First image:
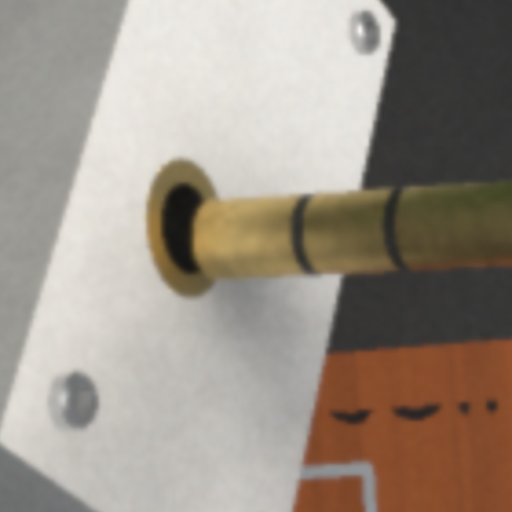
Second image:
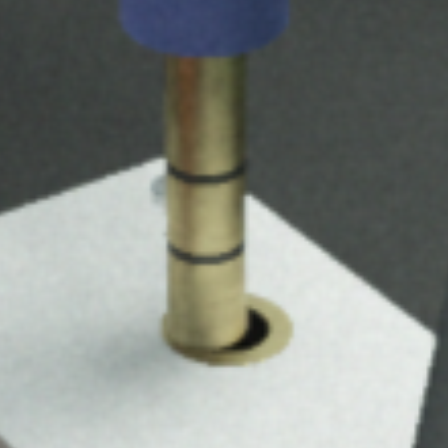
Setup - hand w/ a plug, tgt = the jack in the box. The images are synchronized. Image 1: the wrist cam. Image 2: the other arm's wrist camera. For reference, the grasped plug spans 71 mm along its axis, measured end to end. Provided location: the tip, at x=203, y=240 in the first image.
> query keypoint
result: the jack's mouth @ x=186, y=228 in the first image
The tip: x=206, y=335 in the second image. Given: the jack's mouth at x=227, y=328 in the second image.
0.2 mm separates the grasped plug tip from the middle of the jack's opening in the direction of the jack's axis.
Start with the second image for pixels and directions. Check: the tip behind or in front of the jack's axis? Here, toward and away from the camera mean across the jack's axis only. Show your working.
The second image: tip at x=206, y=335, jack at x=227, y=328
The first image: tip at x=203, y=240, jack at x=186, y=228
Let g be the gap along the axis, d the offset away from the second image's camera, and s the offset to the right in the second image
s ≈ -1.6 mm
In the second image it looks -0.6 mm out along the axis: 0.82 g + 0.57 d = -0.6
In the first image it looks 1.2 mm out along the axis: 0.85 g - 0.5 d - 0.17 s = 1.2
Solving: g = 0.3 mm, d = -1.4 mm
=> in front

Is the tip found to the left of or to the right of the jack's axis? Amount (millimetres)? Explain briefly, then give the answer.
Tip at x=206, y=335, jack at x=227, y=328
Gap along the axis ≈ 0.2 mm
Pushed straight in, it lands at x=206, y=337
Its miss has a component of 20.1 px to the left
Scale that way ≈ 12.35 px/mm
Offset = 20.1 / 12.35 = 1.6 mm
=> 1.6 mm left

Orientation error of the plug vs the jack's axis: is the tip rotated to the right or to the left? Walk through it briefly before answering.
Tip at x=206, y=335
20 mm back along its center line: x=205, y=126
If it were straight, that would be at x=215, y=126
The difference has a component of 9.4 px to the left
At about 12.89 px/mm, that's 9.4 / 12.89 = 0.7 mm
Its rear end leans asin(0.7 / 20) = 2° that way, so its tip points to the right
=> right

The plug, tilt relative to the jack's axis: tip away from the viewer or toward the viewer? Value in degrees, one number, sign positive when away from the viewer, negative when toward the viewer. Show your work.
Tip at x=206, y=335
20 mm back along its center line: x=205, y=126
If it were straight, that would be at x=215, y=126
The difference has a component of 0.4 px toward the viewer
At about 6.68 px/mm, that's 0.4 / 6.68 = 0.1 mm
Its rear end leans asin(0.1 / 20) = 0° that way
=> 0
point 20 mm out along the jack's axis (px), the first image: x=427, y=205
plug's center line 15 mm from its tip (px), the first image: x=383, y=230
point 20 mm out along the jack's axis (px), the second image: x=236, y=119
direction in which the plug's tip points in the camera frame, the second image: [-0.07, 0.86, 0.51]
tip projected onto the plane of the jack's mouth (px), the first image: x=201, y=240

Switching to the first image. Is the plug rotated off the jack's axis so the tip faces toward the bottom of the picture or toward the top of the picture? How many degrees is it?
2 deg up

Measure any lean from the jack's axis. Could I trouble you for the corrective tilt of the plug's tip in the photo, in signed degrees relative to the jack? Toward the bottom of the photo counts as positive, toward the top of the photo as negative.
+2°
